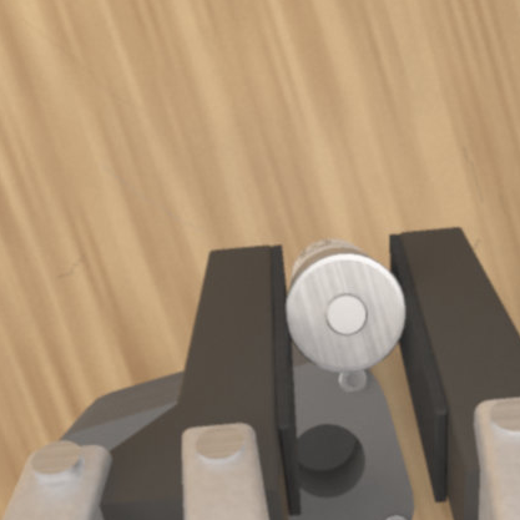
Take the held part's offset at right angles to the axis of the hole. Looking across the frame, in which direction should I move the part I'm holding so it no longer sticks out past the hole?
To the right.

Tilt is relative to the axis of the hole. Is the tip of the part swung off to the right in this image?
Yes.

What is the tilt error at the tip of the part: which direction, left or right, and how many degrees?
Right, 2°

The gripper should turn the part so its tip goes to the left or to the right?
So the tip goes to the left.

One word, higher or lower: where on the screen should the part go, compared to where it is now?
lower
